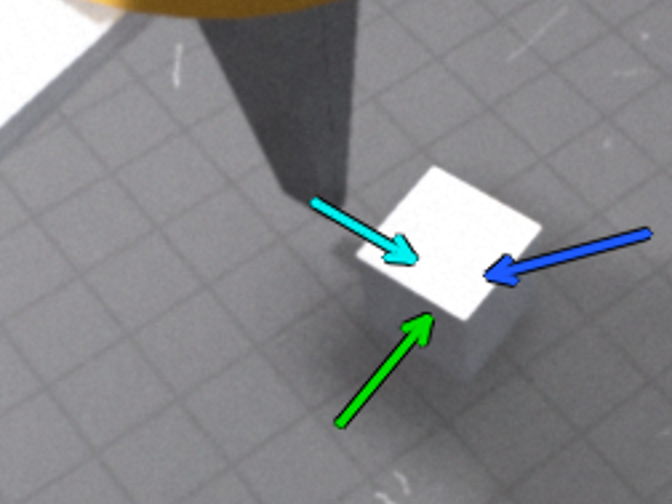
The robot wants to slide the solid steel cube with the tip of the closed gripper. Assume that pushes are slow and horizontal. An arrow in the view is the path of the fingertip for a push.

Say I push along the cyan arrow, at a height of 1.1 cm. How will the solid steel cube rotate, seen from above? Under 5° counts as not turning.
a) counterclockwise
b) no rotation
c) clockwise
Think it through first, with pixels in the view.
The push goes from (314, 202) to (411, 258).
In the view, it goes mostly right.
The center of mass is at (450, 276).
The push's line passes through the center of mass.
Pushing right, through the center of mass, slides it with almost no turn.
Answer: b
